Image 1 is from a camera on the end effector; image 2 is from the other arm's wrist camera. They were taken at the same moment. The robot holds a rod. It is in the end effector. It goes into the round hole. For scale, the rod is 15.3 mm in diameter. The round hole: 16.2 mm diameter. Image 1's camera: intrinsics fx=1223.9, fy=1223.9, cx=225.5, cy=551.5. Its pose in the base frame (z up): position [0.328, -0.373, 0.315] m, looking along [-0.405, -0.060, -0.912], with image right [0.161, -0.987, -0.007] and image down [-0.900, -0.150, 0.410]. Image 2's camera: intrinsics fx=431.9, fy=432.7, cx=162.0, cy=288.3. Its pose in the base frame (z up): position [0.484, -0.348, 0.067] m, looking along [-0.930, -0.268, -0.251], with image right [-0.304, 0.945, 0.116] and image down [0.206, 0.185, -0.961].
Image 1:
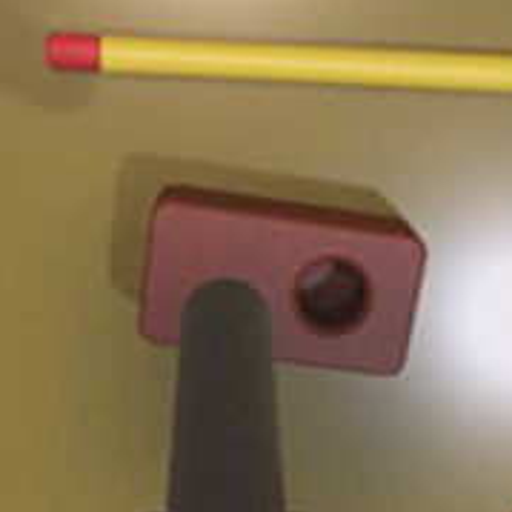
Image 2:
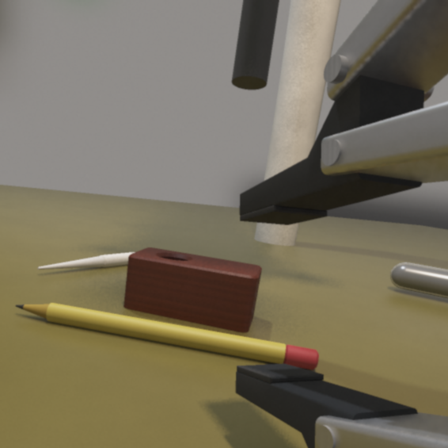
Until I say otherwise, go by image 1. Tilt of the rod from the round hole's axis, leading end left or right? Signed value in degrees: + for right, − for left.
0
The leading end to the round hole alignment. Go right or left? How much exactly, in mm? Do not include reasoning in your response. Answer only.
right, 24 mm
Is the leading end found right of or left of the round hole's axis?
left
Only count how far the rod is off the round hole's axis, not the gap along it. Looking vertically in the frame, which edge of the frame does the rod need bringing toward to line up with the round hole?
The bottom edge
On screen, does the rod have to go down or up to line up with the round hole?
Down
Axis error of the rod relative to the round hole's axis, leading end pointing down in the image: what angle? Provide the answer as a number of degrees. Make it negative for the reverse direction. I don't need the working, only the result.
-9
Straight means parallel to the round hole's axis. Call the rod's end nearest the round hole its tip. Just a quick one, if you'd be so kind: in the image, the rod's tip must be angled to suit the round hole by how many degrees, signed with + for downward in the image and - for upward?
+9°
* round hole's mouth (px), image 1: (332, 296)
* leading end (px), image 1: (225, 321)
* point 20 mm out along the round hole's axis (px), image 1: (339, 316)
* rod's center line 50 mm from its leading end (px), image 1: (226, 465)
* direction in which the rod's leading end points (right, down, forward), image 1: [0.00, -0.55, 0.84]
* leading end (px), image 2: (249, 83)
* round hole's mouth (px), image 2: (174, 256)
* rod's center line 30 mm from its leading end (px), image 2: (259, 10)
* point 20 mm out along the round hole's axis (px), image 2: (178, 217)
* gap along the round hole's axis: 83 mm
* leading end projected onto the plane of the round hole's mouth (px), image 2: (220, 268)
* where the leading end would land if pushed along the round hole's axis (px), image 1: (228, 236)
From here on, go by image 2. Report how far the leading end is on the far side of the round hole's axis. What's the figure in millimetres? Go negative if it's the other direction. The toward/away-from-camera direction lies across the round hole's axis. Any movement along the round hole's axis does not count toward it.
-15
